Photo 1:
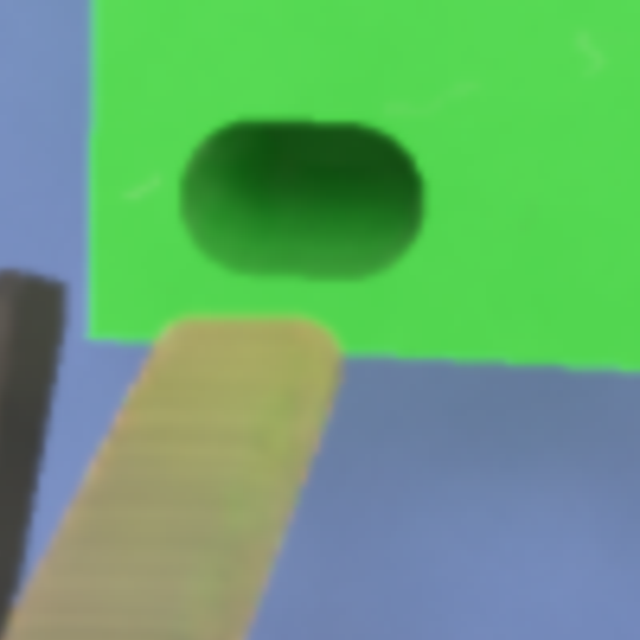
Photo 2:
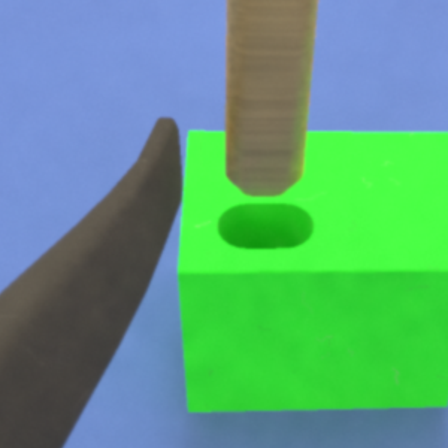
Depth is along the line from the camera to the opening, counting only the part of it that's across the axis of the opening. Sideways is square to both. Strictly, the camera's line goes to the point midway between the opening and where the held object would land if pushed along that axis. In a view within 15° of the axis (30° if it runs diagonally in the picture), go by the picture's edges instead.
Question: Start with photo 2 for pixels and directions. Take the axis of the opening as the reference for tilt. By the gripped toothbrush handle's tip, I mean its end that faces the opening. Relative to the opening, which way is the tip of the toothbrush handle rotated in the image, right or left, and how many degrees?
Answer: Left, 1.5 degrees
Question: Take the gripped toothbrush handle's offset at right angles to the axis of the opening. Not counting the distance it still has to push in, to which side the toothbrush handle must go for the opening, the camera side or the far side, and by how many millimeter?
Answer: To the far side, 6.3 mm.
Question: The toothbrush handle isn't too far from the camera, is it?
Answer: No, it isn't.
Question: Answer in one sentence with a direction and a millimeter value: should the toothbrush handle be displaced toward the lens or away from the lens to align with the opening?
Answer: It should be displaced 6.3 mm away from the lens.
